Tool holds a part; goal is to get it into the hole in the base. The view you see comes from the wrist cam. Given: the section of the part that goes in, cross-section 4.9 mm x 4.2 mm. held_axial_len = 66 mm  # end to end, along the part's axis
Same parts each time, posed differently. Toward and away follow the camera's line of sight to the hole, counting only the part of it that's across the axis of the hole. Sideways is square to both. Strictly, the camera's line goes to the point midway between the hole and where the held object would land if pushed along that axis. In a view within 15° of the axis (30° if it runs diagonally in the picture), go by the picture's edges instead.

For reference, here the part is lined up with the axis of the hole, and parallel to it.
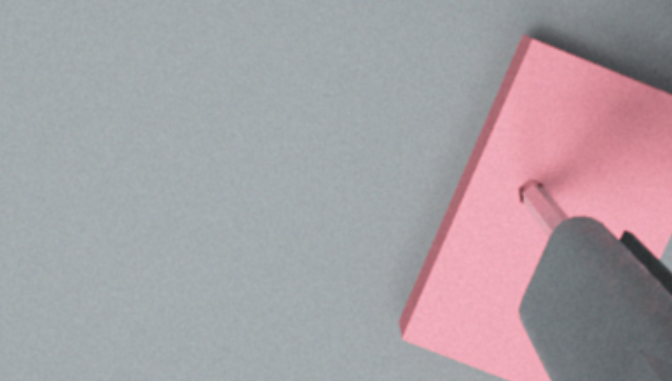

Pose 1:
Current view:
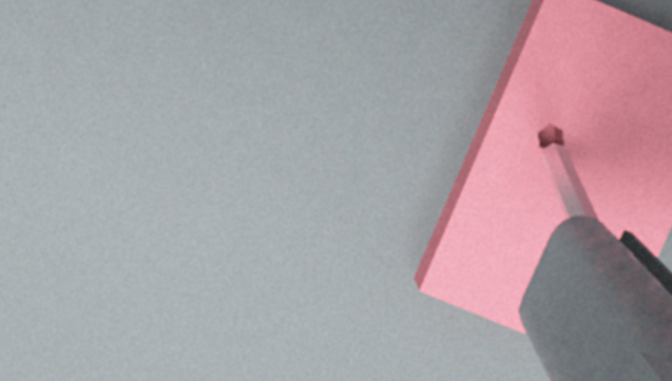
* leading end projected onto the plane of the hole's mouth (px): [550, 152]

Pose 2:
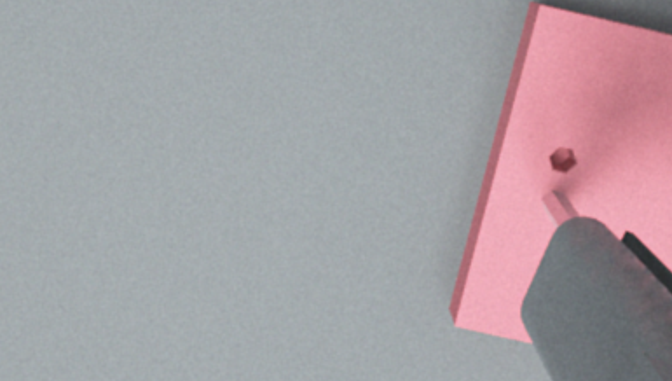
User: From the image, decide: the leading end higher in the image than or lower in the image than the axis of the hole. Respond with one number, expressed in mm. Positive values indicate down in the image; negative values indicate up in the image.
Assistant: 8
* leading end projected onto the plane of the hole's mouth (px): [553, 201]

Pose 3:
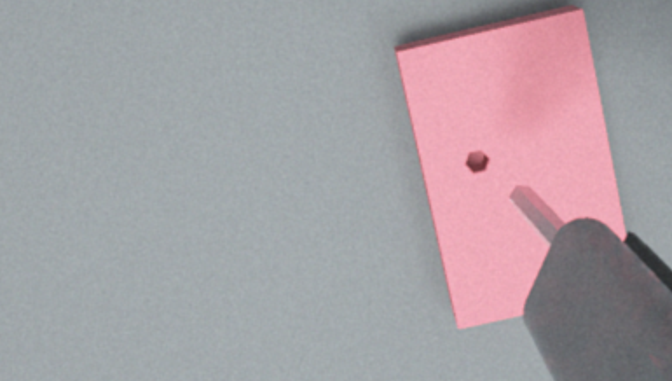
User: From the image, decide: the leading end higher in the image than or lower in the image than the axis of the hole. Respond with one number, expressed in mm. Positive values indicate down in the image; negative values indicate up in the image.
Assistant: 0
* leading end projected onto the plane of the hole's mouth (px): [495, 159]

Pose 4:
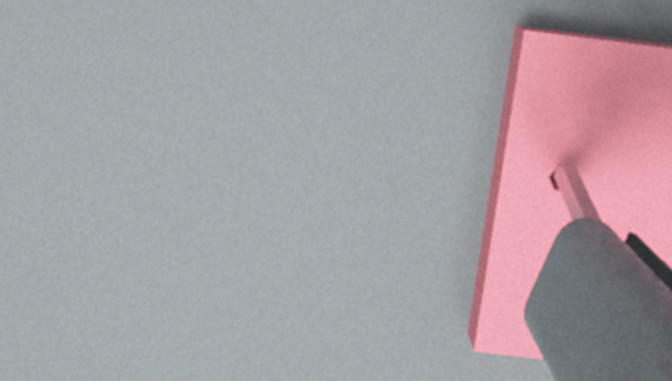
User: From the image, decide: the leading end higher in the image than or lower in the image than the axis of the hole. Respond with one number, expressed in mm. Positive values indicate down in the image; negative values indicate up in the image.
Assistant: -1
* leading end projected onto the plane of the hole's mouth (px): [563, 172]

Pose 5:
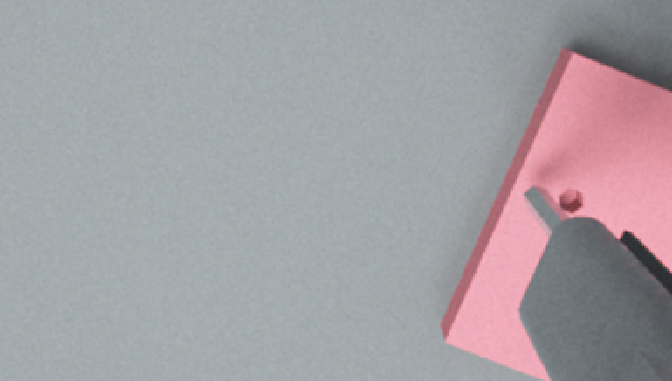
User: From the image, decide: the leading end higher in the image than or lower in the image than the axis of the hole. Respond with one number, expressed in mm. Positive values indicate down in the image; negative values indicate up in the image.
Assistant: -3
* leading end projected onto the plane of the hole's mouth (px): [525, 184]

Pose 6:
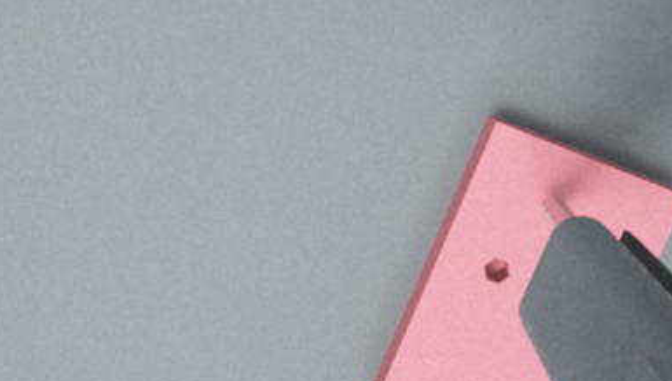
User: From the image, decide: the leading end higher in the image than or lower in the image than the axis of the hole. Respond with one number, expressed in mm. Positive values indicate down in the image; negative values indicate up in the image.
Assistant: -14
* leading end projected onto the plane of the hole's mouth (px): [547, 201]

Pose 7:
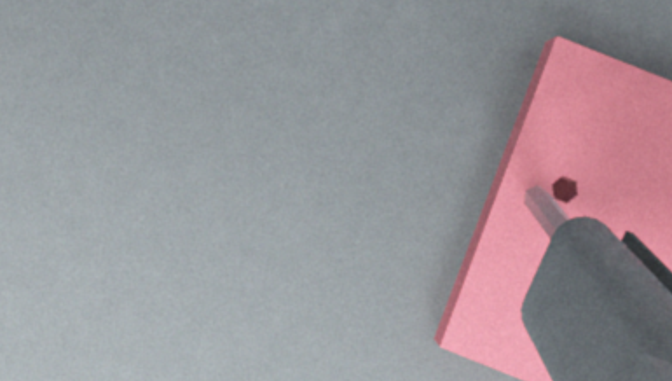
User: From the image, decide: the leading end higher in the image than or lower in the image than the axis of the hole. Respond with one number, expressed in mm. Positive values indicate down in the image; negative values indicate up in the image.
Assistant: 1
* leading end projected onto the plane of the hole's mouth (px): [532, 197]
